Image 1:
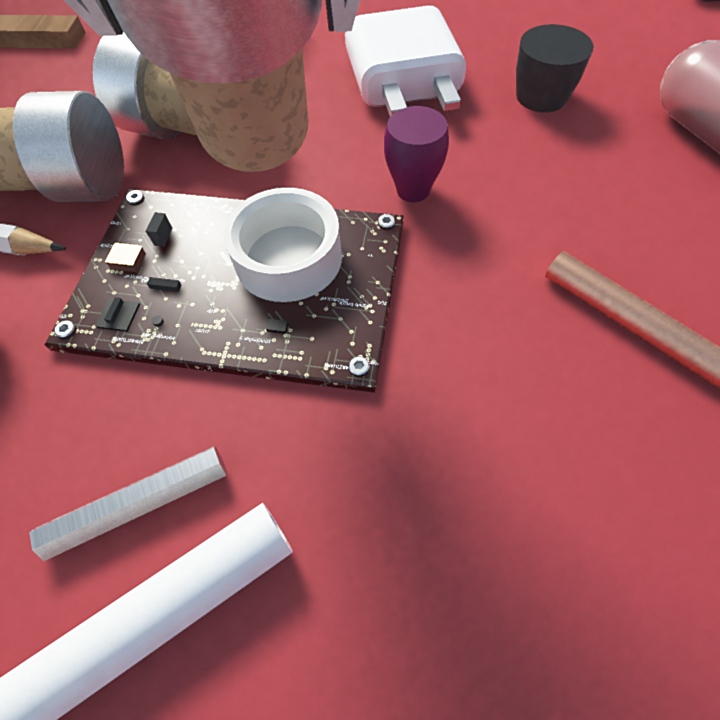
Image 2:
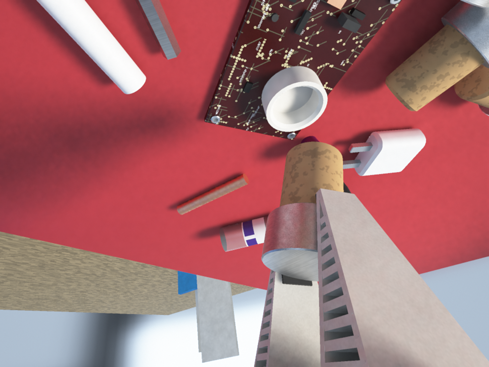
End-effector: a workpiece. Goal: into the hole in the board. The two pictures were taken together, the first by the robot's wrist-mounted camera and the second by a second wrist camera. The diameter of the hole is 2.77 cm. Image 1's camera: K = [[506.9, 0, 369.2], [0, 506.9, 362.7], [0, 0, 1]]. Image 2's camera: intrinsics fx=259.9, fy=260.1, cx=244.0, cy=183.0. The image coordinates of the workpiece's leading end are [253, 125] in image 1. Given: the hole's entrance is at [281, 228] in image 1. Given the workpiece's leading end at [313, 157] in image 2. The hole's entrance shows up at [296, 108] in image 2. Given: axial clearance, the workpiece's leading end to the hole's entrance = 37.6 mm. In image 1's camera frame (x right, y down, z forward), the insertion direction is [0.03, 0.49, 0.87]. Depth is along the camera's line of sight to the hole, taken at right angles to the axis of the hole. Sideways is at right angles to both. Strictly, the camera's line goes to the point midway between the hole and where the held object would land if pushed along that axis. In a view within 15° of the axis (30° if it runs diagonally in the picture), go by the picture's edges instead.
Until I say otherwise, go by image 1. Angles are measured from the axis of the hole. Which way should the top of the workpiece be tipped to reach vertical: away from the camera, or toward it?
away

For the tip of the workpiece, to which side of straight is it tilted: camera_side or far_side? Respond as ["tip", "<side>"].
["tip", "far_side"]

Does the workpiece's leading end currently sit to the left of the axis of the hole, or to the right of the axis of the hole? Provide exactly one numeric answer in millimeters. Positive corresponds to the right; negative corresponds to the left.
-0.5

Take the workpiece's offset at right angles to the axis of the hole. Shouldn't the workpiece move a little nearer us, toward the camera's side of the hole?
No

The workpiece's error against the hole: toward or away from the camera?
Toward
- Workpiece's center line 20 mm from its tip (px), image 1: [238, 65]
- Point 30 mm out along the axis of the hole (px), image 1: [260, 146]
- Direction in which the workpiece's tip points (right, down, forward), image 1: [-0.06, 0.17, 0.98]
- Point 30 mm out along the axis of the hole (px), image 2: [312, 146]
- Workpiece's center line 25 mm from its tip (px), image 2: [311, 199]
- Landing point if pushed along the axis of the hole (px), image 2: [293, 108]
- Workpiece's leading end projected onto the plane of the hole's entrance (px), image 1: [280, 232]

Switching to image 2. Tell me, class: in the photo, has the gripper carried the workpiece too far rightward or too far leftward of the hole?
It has carried it too far leftward.

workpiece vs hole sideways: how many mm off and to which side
1.5 mm, left
